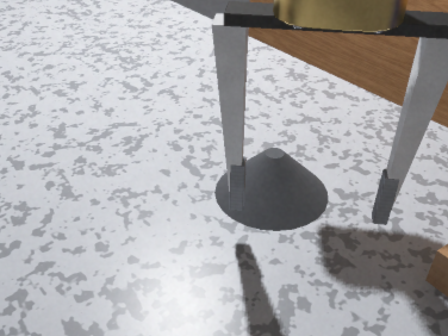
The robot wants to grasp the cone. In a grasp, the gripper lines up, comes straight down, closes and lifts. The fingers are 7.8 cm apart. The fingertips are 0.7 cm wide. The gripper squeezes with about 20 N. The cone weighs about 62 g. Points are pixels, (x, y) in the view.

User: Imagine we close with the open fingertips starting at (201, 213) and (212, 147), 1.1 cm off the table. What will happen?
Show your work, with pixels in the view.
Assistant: Way in: clear.
Between the pads: nothing. They close 1.3 cm to the side of it.
Answer: The fingers miss it, and close on air.
